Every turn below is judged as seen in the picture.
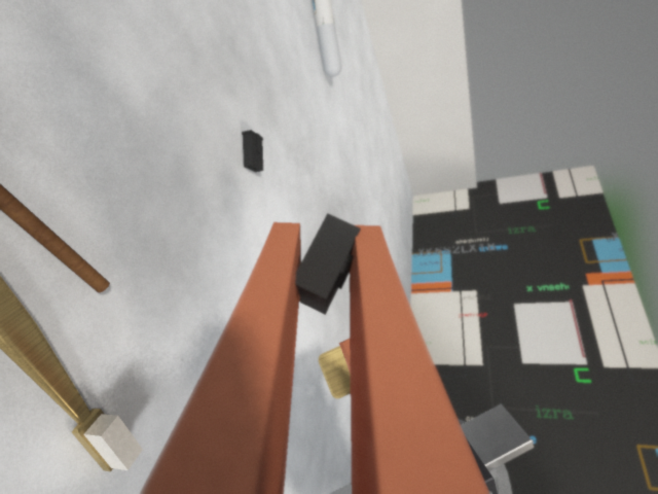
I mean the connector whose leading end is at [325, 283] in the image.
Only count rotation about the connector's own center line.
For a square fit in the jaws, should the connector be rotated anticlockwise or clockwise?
anticlockwise
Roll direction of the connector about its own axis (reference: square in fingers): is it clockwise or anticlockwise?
clockwise
